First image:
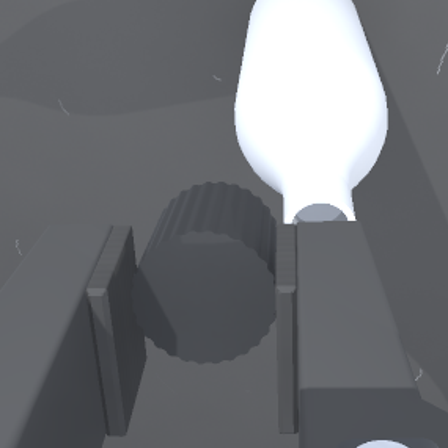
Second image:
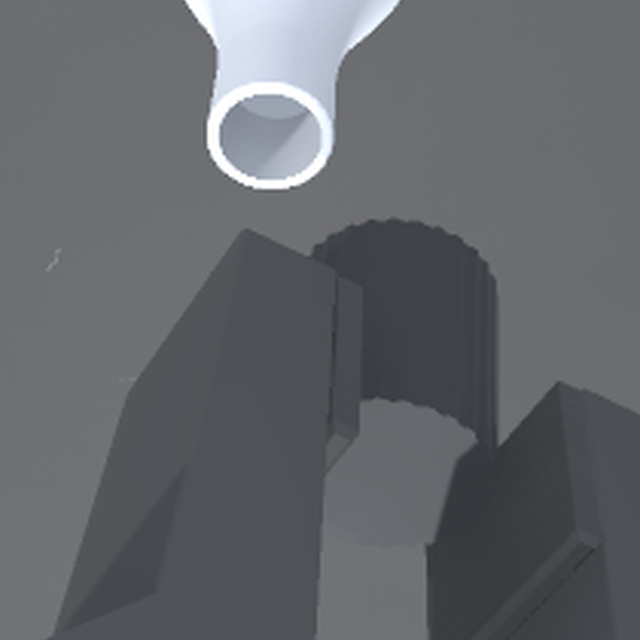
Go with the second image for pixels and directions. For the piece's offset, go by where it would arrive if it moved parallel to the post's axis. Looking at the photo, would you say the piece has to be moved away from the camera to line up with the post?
No
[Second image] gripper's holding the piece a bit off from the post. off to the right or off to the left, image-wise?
to the right
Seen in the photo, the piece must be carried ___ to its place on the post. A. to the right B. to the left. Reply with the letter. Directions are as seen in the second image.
B
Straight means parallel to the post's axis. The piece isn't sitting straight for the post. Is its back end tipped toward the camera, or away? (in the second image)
Away
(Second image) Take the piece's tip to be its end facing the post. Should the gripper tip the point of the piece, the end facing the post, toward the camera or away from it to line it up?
Away from it
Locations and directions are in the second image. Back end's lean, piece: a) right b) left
b
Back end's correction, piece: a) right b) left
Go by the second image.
a
